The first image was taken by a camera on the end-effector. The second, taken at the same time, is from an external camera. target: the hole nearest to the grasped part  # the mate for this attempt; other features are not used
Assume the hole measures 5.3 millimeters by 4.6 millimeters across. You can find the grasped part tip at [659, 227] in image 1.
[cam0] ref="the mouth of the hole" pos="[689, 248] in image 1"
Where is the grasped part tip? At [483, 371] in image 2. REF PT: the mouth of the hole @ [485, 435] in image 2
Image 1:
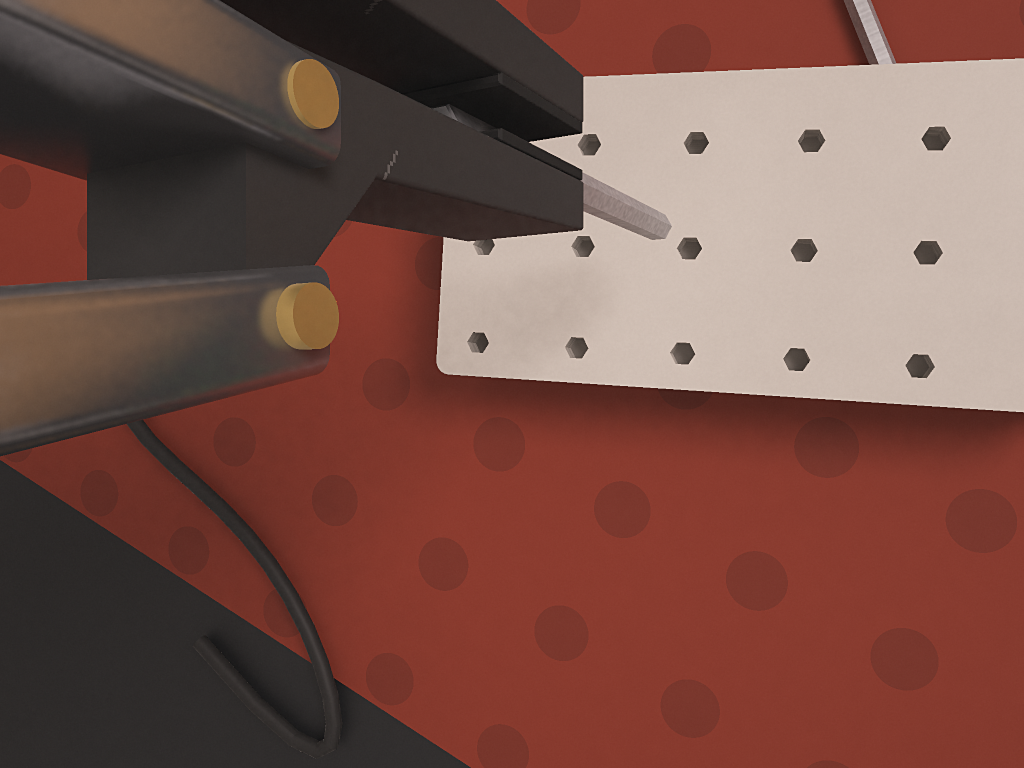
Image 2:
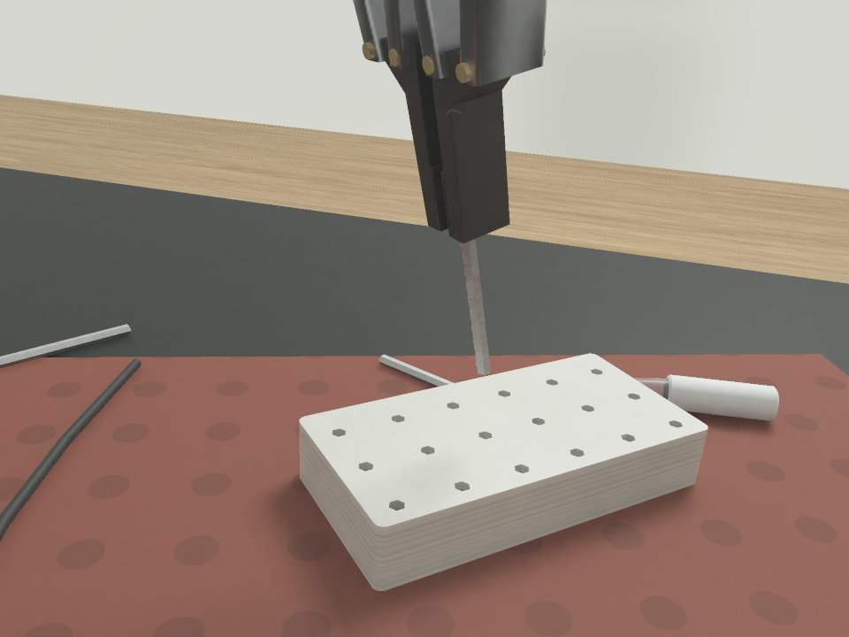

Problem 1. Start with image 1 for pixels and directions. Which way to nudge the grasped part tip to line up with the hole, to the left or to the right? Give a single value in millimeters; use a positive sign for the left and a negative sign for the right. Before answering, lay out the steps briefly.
Lower end at [659, 227], hole at [689, 248]
Gap along the axis ≈ 25.7 mm
Pushed straight in, it lands at [674, 248]
Its miss has a component of 15.4 px to the left
Scale that way ≈ 4.85 px/mm
Offset = 15.4 / 4.85 = 3.2 mm
Answer: -3.2
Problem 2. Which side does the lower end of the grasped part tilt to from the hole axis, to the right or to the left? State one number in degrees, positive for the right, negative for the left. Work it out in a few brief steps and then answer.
Lower end at [659, 227]
30 mm back along its center line: [591, 196]
If it were straight, that would be at [634, 192]
The difference has a component of 44.5 px to the left
At about 6.68 px/mm, that's 44.5 / 6.68 = 6.7 mm
Its top leans asin(6.7 / 30) = 13° that way, so its lower end points to the right
Answer: 13
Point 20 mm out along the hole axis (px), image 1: [680, 232]
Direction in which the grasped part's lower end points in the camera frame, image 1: [0.50, 0.00, 0.87]
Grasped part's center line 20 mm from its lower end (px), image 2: [477, 319]
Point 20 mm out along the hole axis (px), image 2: [490, 384]
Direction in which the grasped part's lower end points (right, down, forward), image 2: [0.14, 0.85, 0.51]
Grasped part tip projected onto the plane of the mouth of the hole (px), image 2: [477, 437]
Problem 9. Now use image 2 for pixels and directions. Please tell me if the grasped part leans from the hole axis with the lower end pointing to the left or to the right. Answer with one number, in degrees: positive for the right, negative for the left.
10
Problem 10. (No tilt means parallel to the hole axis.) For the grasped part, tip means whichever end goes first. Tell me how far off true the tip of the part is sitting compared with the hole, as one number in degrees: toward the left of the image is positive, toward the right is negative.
-10°
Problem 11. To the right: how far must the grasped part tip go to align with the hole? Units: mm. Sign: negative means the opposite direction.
2.5
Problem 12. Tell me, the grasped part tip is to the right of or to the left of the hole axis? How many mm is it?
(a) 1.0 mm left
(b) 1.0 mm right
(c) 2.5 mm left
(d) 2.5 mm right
c
